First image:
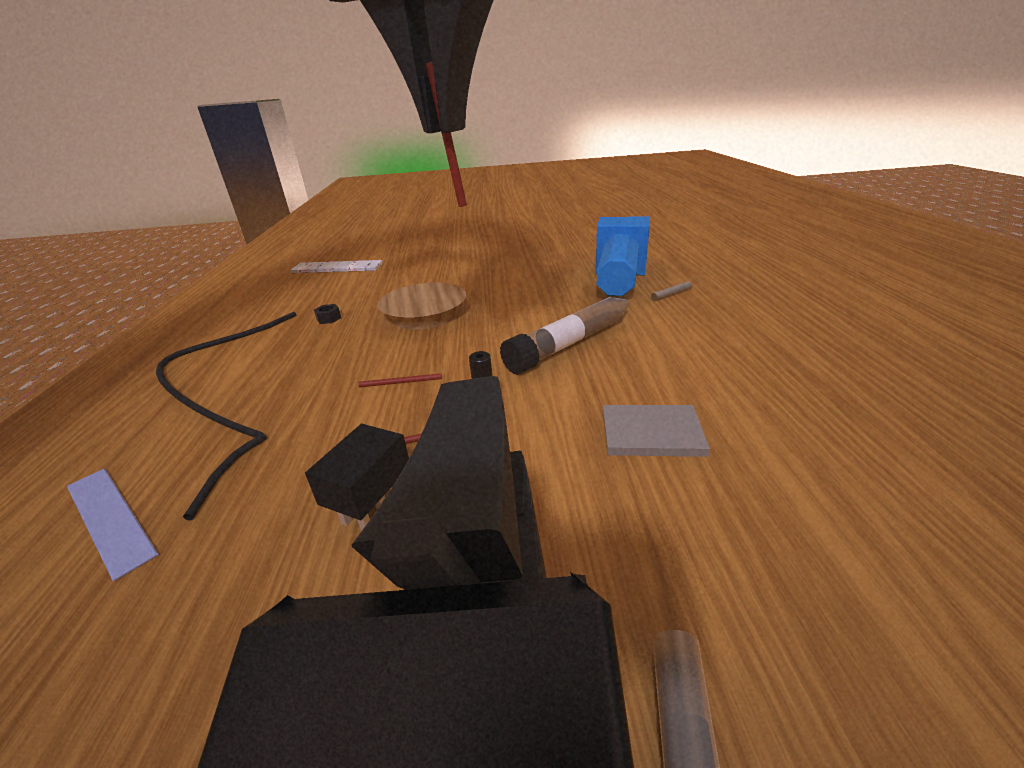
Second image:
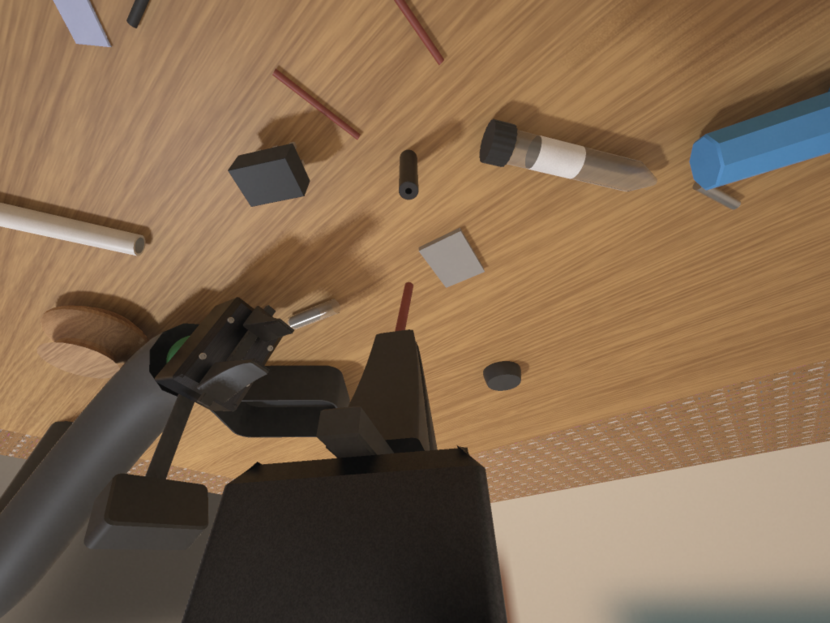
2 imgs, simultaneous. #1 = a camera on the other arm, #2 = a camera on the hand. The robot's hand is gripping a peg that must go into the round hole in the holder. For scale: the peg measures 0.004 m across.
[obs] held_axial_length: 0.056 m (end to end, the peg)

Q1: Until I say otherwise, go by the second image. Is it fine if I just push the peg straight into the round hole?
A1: No. Tilt the peg's rear end 8 deg to the right, pivoting on its tip. Then slide it straight in.
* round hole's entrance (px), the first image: (479, 356)
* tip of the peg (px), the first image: (462, 205)
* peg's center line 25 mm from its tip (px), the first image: (449, 147)
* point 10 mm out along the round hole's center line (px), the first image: (477, 339)
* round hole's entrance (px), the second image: (408, 191)
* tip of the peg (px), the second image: (409, 285)
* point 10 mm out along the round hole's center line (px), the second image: (408, 200)
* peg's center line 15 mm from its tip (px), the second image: (404, 309)
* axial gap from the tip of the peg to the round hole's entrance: 80.4 mm
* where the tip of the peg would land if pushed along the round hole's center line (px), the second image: (408, 191)
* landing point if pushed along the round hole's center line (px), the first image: (479, 356)
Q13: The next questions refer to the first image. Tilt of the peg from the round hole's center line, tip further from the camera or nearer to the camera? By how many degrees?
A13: 5 deg further
